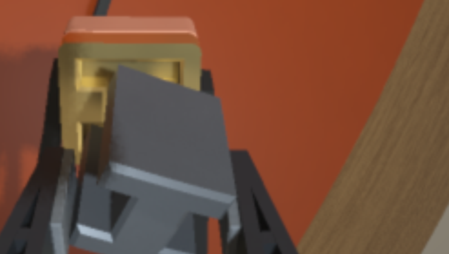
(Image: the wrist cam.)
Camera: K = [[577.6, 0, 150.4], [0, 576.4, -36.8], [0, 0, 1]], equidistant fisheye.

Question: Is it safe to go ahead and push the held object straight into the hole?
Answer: No. Swing the held object's back end 9° closer to the camera, pivoting on its leading end. Twist it 21° counterclockwise, as seen from its back end. Shift the held object 5 mm left and 3 mm farther from the camera. Then push it straight in.

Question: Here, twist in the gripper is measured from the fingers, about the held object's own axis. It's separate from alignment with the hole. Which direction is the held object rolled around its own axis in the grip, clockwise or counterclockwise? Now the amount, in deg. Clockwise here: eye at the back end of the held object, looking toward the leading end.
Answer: 21° clockwise

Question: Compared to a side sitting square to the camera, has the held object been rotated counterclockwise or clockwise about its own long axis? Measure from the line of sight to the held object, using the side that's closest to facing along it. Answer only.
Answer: Clockwise
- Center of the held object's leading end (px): (149, 119)
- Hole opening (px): (129, 107)
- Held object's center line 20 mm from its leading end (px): (149, 172)
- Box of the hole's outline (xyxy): [79, 61, 180, 149]
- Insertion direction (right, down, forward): [-0.02, -0.22, 0.97]
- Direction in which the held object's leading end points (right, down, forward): [0.00, -0.37, 0.93]
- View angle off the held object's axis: 37°
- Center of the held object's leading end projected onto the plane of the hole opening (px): (148, 97)
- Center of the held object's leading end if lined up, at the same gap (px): (128, 130)
